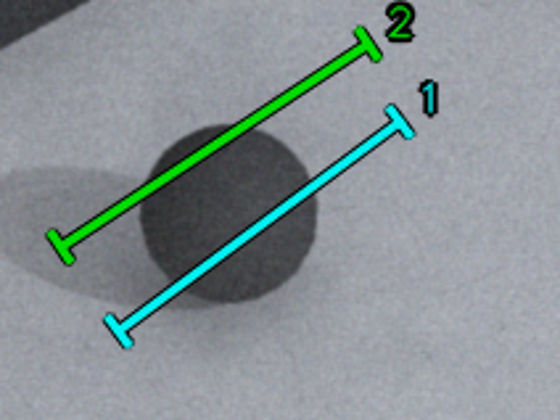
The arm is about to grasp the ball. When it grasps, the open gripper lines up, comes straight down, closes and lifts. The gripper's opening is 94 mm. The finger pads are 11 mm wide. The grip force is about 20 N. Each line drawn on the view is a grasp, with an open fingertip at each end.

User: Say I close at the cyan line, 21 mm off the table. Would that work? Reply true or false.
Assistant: true
